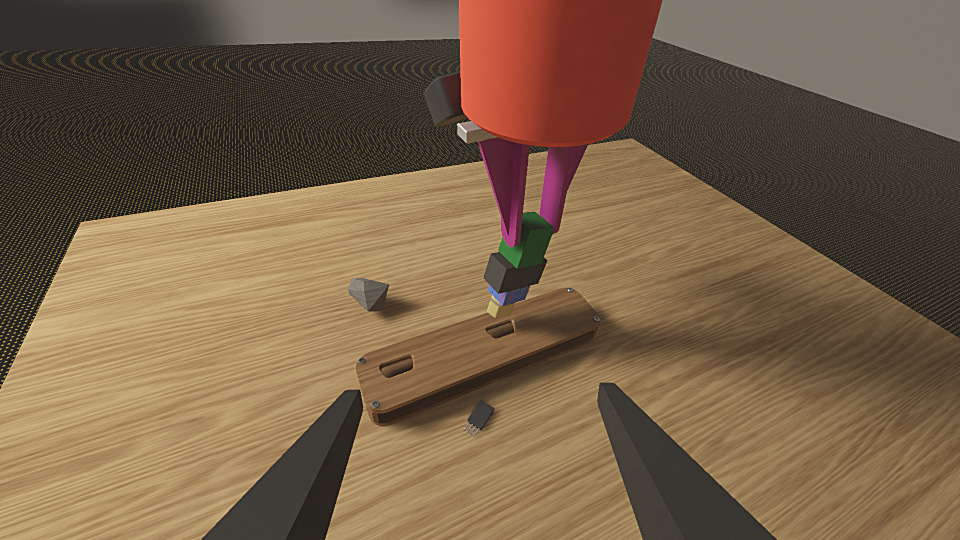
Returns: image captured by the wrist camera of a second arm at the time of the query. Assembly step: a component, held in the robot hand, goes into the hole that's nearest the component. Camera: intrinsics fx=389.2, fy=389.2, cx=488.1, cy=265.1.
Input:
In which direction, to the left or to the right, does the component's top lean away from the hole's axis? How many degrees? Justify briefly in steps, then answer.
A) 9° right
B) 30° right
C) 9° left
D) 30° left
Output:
Bottom at [500, 312]
50 mm back along its center line: [519, 257]
If it were straight, that would be at [506, 262]
The difference has a component of 12.0 px to the right
At about 1.49 px/mm, that's 12.0 / 1.49 = 8.1 mm
Its top leans asin(8.1 / 50) = 9° that way, so its bottom points to the left
So: A
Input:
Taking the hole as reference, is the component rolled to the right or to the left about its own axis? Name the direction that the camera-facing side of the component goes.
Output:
right
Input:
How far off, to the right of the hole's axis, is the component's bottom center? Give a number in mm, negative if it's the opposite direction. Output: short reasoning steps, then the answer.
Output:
Bottom at [500, 312], hole at [502, 329]
Gap along the axis ≈ 12.5 mm
Pushed straight in, it lands at [498, 323]
Its miss has a component of 4.3 px to the left
Scale that way ≈ 1.31 px/mm
Offset = 4.3 / 1.31 = 3.3 mm
So: -3.3
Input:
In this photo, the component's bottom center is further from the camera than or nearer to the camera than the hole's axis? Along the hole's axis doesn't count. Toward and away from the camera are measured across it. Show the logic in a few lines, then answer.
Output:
Bottom at [500, 312], hole at [502, 329]
Gap along the axis ≈ 12.5 mm
Pushed straight in, it lands at [498, 323]
Its miss has a component of 5.4 px further from the camera
Scale that way ≈ 1.01 px/mm
Offset = 5.4 / 1.01 = 5.3 mm
So: further
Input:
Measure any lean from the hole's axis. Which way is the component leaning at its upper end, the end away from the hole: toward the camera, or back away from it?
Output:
Back away from it
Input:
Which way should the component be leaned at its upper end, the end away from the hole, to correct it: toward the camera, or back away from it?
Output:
Toward the camera
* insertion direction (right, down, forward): [-0.07, 0.75, 0.66]
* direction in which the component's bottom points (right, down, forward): [-0.25, 0.81, 0.54]
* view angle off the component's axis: 52°
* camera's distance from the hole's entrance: 29.9 cm
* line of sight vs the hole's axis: 40°
